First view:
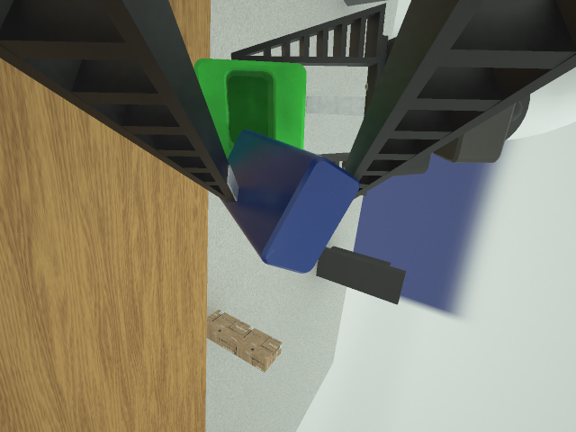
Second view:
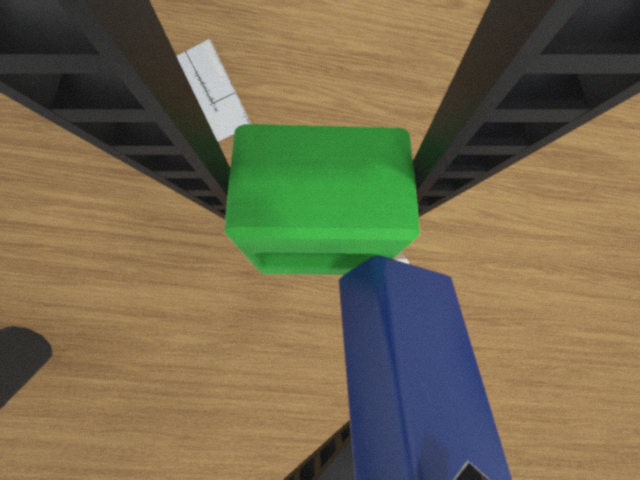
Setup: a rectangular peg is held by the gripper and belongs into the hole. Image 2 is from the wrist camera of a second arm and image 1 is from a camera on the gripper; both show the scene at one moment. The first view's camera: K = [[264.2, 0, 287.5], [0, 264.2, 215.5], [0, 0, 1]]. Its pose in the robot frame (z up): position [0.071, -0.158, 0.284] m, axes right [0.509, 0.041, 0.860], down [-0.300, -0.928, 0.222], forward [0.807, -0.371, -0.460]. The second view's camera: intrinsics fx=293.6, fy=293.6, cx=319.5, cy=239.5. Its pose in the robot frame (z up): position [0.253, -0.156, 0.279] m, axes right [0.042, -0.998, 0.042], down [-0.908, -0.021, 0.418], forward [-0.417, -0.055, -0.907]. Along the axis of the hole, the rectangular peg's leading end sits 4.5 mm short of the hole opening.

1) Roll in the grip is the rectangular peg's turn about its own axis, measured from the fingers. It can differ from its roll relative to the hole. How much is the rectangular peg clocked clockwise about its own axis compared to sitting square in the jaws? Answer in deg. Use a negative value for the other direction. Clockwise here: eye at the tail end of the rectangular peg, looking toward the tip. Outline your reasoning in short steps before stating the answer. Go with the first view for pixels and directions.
Across its tip, its midline runs from (230, 196) to (259, 138)
Square in the fingers, that would run from (246, 198) to (243, 134)
So it's rolled about 31° clockwise
Answer: 31
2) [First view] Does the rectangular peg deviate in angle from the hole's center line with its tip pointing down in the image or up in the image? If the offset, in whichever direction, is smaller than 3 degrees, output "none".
none
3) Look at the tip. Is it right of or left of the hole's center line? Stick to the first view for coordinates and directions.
left
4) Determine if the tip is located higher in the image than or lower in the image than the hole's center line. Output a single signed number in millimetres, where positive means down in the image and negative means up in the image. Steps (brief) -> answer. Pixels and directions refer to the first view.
Tip at (244, 168), hole at (251, 113)
Gap along the axis ≈ 4.5 mm
Pushed straight in, it lands at (244, 166)
Its miss has a component of 53.1 px down in the image
Scale that way ≈ 1.75 px/mm
Offset = 53.1 / 1.75 = 30.3 mm
Answer: 30.3
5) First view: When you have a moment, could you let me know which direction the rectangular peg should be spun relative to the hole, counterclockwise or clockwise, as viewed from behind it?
Counterclockwise
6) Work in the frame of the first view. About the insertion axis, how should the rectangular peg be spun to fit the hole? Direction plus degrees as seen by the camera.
CCW 30°
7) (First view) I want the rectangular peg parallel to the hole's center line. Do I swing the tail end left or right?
left
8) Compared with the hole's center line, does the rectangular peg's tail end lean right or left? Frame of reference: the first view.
right
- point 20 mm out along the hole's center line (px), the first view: (253, 113)
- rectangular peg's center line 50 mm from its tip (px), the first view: (278, 194)
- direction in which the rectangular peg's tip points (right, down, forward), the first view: [-0.43, -0.38, 0.82]
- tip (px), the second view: (395, 277)
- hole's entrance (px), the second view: (316, 262)
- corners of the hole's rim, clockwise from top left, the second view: (251, 253), (382, 254), (367, 269), (263, 268)
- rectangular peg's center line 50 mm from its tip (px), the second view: (424, 431)
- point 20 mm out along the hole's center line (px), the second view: (316, 318)
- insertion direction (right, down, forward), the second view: [0.00, -0.96, 0.28]
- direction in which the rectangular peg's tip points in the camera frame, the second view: [-0.04, -0.85, 0.52]
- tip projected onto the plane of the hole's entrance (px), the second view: (394, 265)
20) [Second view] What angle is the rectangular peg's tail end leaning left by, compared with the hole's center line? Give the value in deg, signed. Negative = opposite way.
-4
